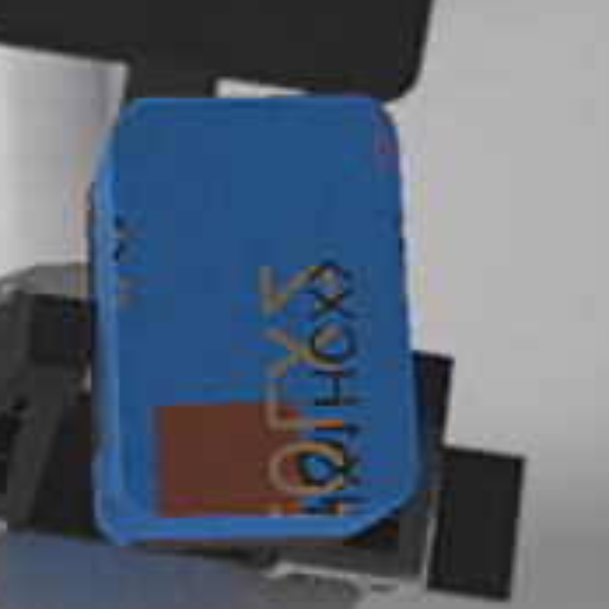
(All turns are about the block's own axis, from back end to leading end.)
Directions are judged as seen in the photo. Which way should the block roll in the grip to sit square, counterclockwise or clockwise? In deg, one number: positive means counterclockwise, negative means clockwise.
-10
